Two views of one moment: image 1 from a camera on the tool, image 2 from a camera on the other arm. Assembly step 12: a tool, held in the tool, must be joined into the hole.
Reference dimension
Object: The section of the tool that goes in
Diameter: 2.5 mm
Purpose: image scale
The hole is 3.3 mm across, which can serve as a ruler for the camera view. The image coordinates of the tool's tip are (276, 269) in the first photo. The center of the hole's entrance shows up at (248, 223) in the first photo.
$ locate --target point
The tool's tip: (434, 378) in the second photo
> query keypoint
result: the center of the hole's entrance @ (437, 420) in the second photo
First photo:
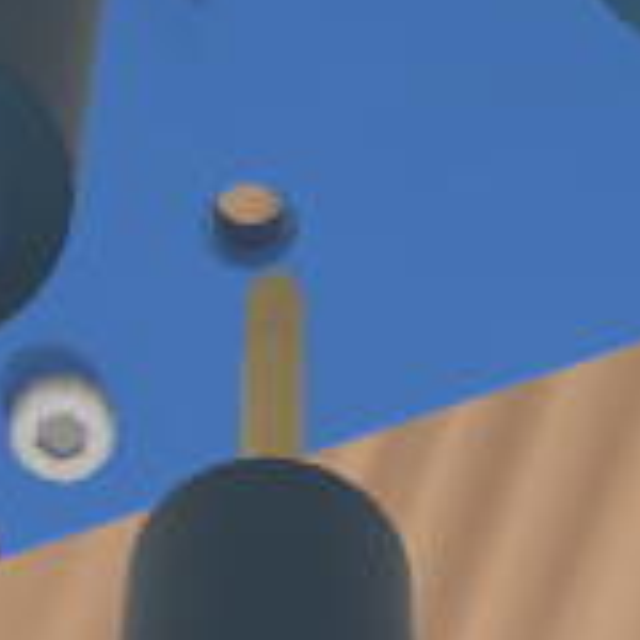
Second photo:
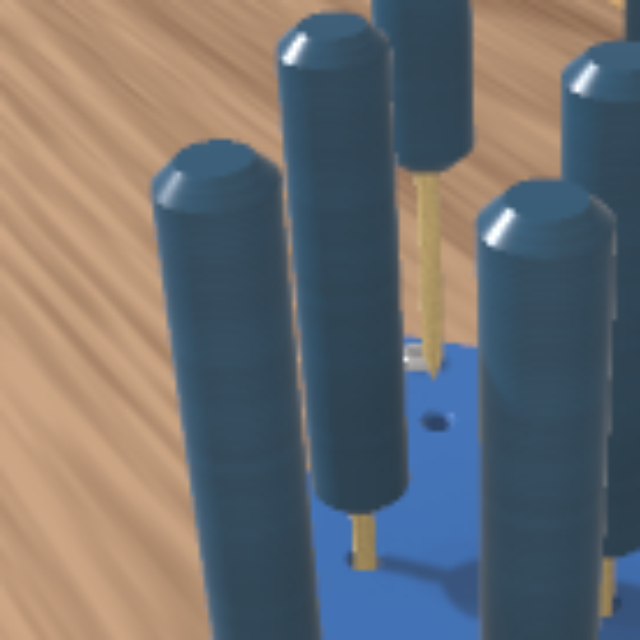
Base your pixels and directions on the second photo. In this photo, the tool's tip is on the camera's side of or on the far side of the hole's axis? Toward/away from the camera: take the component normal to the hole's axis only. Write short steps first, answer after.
The second photo: tip at (434, 378), hole at (437, 420)
The first photo: tip at (276, 269), hole at (248, 223)
Let g be the gap along the axis, d the offset away from the second photo's camera, and s the offset to the right in the second photo
s ≈ -0.3 mm
In the second photo it looks 4.9 mm out along the axis: 0.81 g + 0.59 d = 4.9
In the first photo it looks 1.3 mm across the axis (right is positive): -0.75 d - 0.66 s = 1.3
Solving: g = 7.1 mm, d = -1.5 mm
Answer: Camera's side
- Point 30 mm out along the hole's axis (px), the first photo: (236, 513)
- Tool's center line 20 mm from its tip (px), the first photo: (271, 464)
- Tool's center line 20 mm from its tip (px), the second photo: (429, 230)
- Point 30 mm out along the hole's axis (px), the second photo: (430, 201)
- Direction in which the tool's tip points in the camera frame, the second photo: [0.04, 0.78, 0.63]
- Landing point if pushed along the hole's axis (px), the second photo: (435, 427)
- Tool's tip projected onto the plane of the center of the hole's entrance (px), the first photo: (278, 208)

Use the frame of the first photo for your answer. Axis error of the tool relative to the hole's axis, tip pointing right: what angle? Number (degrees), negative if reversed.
0
